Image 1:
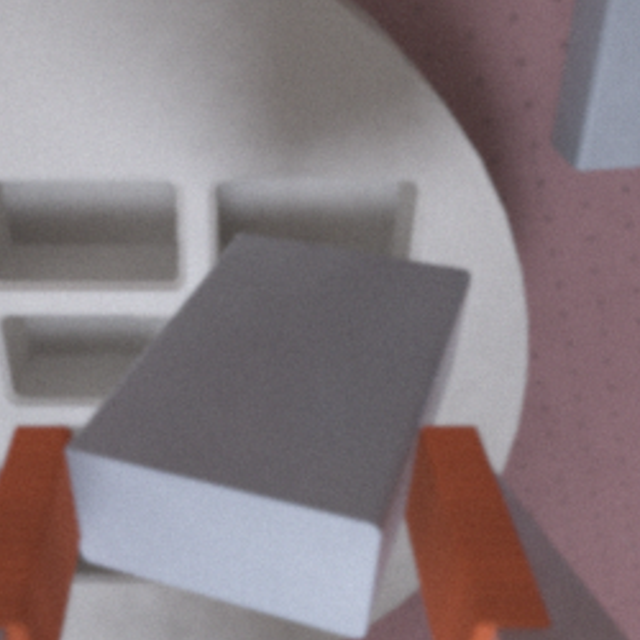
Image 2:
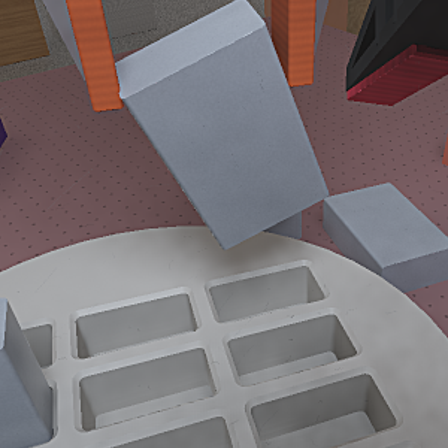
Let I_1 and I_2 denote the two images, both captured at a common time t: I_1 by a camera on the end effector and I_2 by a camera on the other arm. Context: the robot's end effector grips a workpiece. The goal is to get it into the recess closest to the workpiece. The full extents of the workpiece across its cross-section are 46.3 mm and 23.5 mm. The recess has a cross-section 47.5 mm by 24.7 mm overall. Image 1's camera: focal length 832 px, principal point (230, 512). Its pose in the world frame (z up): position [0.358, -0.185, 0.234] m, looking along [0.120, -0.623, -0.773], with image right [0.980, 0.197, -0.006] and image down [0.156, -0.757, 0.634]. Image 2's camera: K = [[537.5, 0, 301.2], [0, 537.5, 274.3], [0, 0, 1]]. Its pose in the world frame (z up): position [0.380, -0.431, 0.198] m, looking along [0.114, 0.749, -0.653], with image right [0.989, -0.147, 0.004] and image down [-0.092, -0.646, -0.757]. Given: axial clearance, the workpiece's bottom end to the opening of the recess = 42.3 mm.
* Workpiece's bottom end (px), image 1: (344, 305)
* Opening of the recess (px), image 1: (315, 236)
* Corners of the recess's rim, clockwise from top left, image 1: (215, 183), (421, 183), (407, 285), (217, 284)
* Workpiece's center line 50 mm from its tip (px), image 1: (260, 459)
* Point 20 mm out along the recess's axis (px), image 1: (321, 270)
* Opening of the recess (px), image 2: (266, 289)
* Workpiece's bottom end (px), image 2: (267, 205)
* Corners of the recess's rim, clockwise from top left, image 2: (207, 284), (307, 261), (326, 295), (220, 321)
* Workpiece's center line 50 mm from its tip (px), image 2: (213, 101)
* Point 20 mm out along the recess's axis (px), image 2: (264, 254)
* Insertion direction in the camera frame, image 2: [0.00, 0.76, 0.65]
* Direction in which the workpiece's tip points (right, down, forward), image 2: [0.30, 0.58, 0.76]
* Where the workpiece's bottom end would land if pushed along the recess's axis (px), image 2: (270, 285)
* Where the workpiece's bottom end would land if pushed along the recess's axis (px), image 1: (327, 226)
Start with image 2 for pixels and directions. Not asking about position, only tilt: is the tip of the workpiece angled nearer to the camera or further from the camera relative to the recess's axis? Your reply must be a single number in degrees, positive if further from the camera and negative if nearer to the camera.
11
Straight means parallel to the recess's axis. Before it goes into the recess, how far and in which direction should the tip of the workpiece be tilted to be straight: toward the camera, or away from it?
11° toward the camera
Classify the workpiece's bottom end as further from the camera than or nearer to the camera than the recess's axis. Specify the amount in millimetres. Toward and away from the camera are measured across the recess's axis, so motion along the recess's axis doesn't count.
Further, 3 mm
